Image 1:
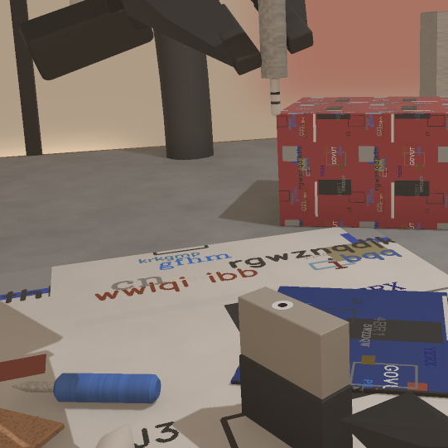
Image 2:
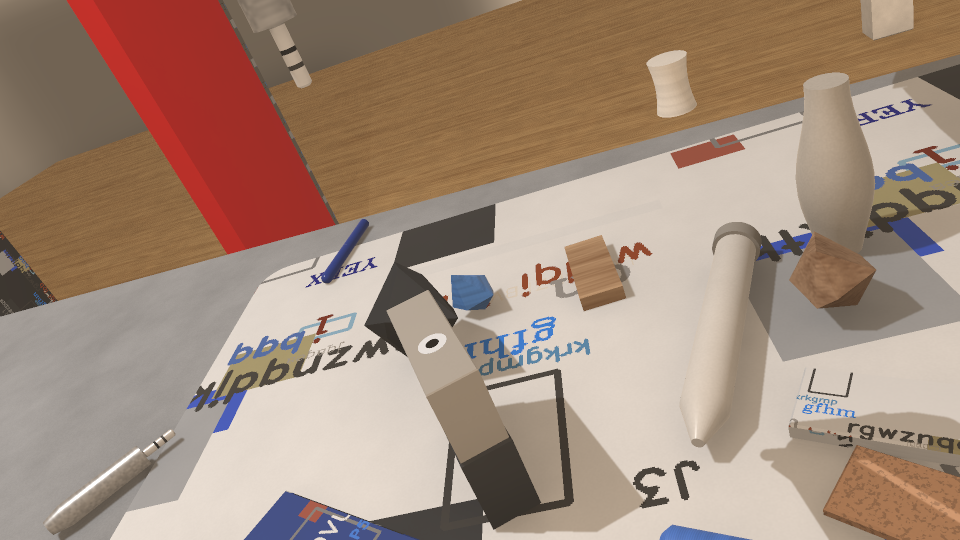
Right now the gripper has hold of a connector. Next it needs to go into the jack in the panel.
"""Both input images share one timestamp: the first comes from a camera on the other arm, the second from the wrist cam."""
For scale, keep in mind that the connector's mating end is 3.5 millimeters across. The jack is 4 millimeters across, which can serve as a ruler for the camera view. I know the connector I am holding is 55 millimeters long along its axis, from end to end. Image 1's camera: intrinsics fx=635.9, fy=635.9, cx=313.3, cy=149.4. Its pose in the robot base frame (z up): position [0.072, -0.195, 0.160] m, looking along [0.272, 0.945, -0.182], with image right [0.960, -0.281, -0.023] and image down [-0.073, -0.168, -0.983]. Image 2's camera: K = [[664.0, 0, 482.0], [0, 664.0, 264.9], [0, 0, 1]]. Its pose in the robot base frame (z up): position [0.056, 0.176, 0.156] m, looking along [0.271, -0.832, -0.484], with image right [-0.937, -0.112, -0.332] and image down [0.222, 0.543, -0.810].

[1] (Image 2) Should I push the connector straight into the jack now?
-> Yes. It's lined up and straight, so push it straight in.
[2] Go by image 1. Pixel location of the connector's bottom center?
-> (275, 114)
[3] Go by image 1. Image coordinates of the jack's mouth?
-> (282, 305)
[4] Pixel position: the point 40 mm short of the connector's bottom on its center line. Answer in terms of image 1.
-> (271, 5)
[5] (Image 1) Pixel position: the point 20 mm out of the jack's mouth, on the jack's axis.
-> (280, 257)
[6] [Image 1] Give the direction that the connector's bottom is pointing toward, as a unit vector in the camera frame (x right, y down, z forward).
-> [0.03, 0.98, 0.18]
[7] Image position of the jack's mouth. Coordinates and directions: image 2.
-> (432, 343)
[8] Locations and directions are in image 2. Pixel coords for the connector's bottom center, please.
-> (305, 85)
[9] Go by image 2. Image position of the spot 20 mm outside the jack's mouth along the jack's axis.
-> (404, 286)
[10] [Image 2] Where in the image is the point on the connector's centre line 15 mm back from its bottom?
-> (273, 18)
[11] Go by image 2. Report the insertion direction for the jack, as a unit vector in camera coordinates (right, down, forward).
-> [0.33, 0.81, 0.48]
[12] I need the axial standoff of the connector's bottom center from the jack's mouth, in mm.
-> 76.0 mm
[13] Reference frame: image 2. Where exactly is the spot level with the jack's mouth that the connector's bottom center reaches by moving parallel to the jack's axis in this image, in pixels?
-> (432, 343)
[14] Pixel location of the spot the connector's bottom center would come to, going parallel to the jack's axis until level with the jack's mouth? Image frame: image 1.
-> (282, 305)
